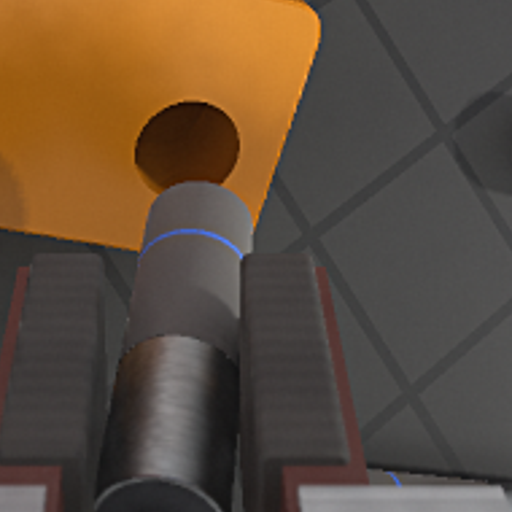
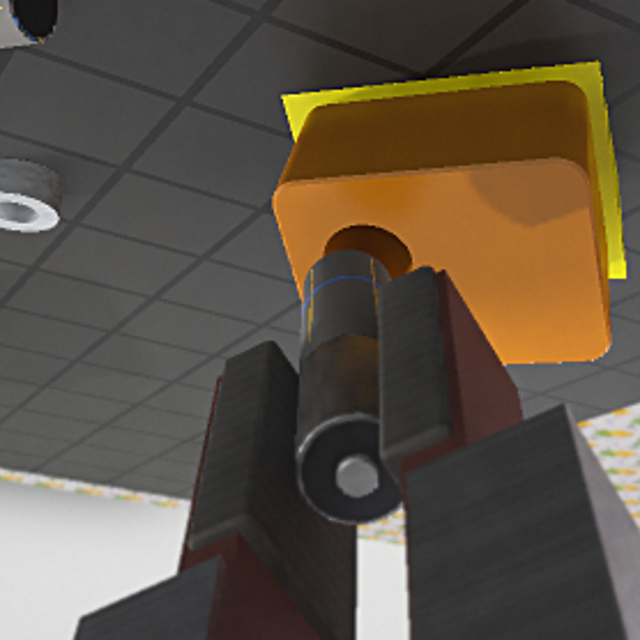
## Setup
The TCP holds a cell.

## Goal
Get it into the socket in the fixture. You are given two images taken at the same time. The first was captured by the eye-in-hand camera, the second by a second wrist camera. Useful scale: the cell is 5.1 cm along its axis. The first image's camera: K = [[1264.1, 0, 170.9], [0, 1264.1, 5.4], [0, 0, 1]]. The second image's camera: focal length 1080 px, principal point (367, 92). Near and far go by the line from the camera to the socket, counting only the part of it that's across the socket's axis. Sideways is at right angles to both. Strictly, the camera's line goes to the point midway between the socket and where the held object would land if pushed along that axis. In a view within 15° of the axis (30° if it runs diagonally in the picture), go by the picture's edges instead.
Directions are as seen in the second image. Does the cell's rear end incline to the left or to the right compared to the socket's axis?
Right
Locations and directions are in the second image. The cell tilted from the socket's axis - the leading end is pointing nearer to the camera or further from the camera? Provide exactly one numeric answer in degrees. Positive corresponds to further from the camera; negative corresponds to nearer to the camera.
19
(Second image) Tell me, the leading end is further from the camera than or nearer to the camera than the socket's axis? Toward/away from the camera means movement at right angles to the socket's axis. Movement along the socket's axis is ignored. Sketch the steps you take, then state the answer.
The second image: leading end at (347, 291), socket at (367, 261)
The first image: leading end at (200, 223), socket at (187, 151)
Let g be the gap along the axis, d the offset away from the second image's camera, and s the offset to the right in the second image
s ≈ -1.9 mm
In the second image it looks 5.3 mm out along the axis: 0.64 g + 0.77 d + 0.01 s = 5.3
In the first image it looks -3.1 mm across the axis (right is positive): 0.92 d - 0.39 s = -3.1
Solving: g = 13.3 mm, d = -4.2 mm
Answer: Nearer
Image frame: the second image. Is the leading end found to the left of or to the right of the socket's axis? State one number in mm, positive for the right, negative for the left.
-1.9
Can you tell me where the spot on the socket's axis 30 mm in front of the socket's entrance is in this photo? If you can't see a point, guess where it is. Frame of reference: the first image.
(243, 255)
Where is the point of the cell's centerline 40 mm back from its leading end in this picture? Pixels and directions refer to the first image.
(168, 451)
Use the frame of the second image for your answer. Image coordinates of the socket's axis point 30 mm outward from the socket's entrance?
(334, 388)
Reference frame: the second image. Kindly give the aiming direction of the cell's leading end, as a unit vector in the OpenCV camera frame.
[-0.04, -0.23, 0.97]
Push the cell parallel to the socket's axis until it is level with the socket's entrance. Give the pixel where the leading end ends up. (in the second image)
(362, 240)
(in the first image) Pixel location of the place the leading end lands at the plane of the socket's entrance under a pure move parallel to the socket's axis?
(178, 179)
